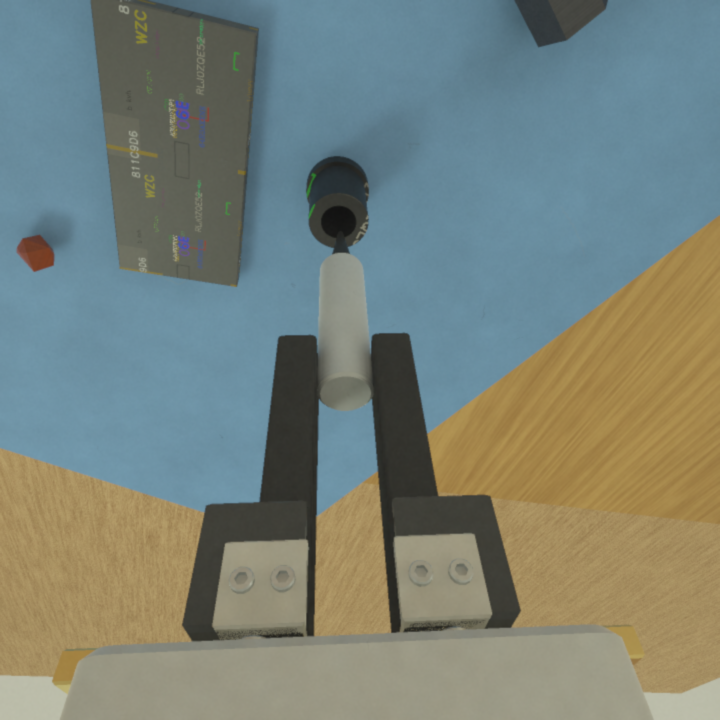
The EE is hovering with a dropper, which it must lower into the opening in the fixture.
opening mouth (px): (338, 222)
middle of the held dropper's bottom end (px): (340, 233)
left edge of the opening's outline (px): (320, 222)
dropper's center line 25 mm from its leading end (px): (341, 263)
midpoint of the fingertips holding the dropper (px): (344, 357)
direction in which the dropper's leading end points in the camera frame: [-0.04, -0.68, 0.73]
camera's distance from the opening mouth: 24.1 cm
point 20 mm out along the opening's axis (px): (339, 244)
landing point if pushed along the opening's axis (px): (340, 222)
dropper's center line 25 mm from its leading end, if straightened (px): (341, 263)
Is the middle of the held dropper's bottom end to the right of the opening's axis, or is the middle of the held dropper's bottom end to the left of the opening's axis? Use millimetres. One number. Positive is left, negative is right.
-1
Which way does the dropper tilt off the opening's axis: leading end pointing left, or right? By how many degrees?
0°
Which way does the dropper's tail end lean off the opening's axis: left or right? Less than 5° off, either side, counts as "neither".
neither
